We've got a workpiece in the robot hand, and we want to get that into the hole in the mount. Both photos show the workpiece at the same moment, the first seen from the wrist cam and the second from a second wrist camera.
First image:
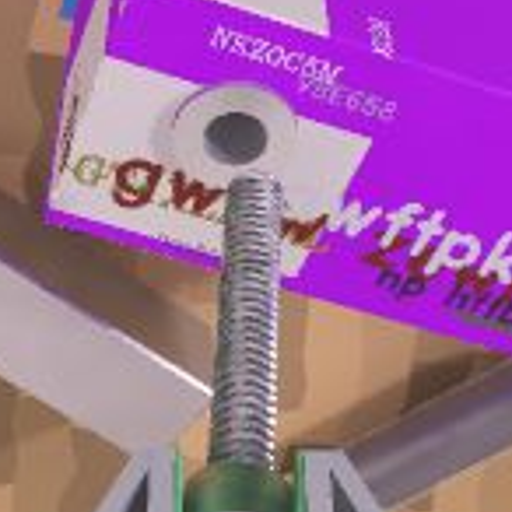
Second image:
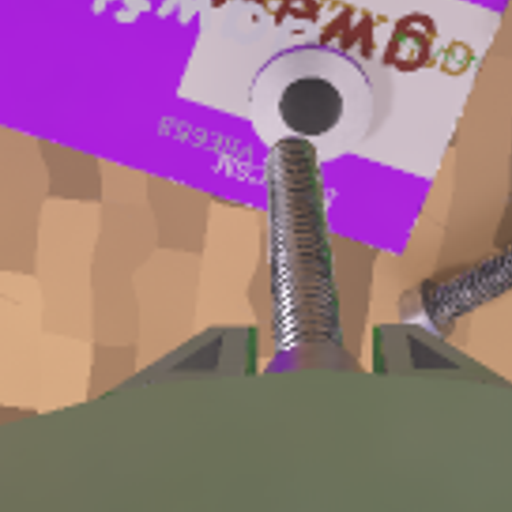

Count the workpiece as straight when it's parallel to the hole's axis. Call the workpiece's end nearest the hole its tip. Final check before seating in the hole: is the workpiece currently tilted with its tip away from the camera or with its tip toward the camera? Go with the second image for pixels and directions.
It is tilted with its tip 6° away from the camera.
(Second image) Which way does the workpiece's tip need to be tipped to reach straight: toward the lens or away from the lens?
Toward the lens, by 6°.
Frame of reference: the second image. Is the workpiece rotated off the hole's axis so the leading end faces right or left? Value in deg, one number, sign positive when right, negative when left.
-3
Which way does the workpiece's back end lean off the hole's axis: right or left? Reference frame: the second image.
Right
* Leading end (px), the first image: [254, 189]
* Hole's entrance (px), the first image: [235, 139]
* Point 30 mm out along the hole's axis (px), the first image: [239, 326]
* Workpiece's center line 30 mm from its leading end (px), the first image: [242, 420]
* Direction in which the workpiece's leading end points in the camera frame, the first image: [0.09, -0.74, 0.67]
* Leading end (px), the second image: [293, 160]
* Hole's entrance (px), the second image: [311, 106]
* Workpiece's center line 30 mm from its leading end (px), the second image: [308, 336]
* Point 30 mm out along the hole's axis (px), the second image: [310, 286]
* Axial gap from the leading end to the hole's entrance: 9.6 mm
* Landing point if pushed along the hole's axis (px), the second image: [294, 110]
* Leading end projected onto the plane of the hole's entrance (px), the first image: [252, 135]
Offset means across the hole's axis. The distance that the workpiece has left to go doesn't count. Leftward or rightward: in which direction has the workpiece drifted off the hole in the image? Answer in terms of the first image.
Rightward
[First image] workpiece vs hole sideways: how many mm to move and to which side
1.9 mm, left
